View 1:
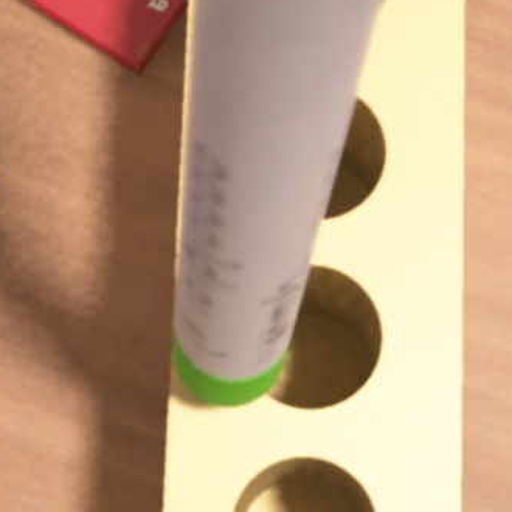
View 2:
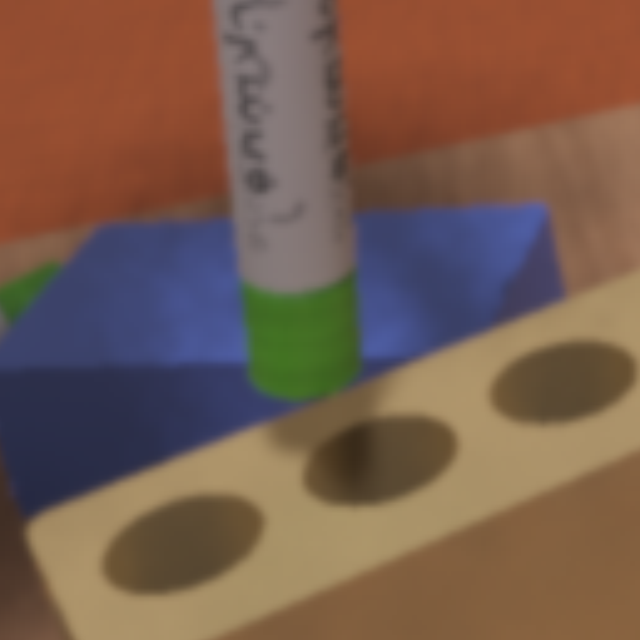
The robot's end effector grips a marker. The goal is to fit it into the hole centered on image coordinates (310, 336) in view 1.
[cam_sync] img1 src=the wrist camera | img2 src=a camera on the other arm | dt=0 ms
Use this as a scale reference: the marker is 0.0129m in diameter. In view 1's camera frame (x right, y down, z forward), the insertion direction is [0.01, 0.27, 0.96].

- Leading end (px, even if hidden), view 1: (228, 355)
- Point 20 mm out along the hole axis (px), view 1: (311, 312)
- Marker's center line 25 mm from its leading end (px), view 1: (238, 295)
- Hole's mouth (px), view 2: (380, 459)
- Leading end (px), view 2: (306, 374)
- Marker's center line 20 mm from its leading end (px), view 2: (293, 219)
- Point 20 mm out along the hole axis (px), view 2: (342, 306)
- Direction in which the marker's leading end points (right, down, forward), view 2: [0.00, 0.92, 0.39]
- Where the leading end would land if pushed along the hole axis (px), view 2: (322, 434)
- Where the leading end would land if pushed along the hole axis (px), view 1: (230, 363)

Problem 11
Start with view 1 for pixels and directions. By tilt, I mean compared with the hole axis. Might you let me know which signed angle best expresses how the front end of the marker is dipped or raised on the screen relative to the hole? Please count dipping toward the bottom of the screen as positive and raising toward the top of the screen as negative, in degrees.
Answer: +7°

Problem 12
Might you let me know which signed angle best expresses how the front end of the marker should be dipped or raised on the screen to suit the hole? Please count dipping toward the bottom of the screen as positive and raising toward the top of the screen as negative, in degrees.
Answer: -7°

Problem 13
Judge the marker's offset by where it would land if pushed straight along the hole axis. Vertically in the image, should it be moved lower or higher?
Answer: Higher

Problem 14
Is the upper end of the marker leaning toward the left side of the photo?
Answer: No

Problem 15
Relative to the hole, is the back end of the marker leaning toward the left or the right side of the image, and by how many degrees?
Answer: Toward the right side, 4 degrees

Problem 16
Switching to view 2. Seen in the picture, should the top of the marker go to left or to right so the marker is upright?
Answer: left

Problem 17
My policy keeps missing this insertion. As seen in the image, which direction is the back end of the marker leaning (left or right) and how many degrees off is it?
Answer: Right, 8 degrees
